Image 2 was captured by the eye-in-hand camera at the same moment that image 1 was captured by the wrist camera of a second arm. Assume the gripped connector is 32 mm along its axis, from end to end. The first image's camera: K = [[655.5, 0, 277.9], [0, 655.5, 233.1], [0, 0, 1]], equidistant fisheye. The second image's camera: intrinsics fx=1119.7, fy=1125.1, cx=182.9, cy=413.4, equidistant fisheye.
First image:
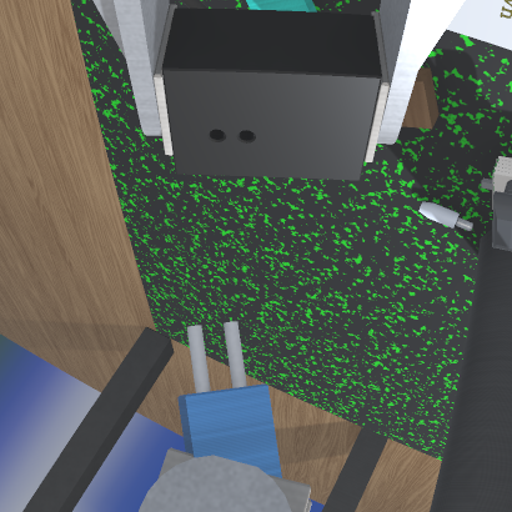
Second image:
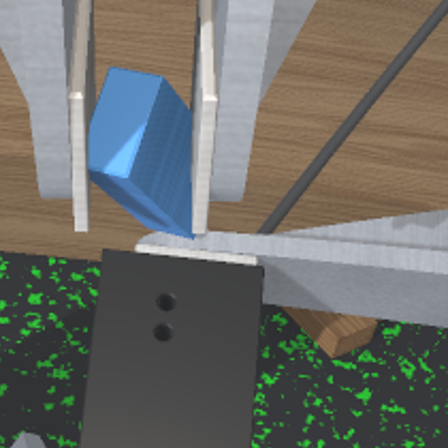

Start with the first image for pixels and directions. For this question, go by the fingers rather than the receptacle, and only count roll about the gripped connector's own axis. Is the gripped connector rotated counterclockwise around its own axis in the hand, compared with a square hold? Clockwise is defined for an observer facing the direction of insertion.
no

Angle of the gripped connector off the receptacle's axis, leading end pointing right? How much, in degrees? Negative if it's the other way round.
-11.8

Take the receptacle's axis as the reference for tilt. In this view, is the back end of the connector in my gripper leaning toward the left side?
No

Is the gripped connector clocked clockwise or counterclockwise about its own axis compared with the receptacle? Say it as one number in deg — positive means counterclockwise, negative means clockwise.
-14.7

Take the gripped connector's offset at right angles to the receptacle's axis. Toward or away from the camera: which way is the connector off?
Toward the camera

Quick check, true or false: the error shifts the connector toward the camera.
True

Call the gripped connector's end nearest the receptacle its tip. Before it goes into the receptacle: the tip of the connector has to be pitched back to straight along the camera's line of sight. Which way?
Away from the lens

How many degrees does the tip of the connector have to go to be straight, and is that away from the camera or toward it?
19.8°, away from the camera
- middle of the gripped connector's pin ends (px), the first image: (212, 324)
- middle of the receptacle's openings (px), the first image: (231, 136)
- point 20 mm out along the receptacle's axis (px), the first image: (223, 233)
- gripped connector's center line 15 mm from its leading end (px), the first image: (228, 434)
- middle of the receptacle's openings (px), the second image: (165, 316)
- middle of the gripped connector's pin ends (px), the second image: (206, 212)
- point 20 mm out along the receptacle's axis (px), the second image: (173, 265)
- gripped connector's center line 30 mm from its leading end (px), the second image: (125, 128)
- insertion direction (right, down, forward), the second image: [-0.07, 0.28, 0.96]
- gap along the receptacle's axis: 37 mm
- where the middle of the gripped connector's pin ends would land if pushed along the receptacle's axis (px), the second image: (184, 316)
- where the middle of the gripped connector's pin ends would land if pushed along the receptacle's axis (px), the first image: (229, 124)

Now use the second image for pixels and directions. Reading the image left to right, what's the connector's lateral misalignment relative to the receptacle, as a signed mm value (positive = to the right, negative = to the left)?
+3 mm

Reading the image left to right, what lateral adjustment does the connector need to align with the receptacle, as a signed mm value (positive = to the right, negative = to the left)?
-3 mm

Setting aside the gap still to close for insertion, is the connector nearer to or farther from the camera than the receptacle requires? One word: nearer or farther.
farther

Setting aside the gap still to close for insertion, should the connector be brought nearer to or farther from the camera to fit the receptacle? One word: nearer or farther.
nearer
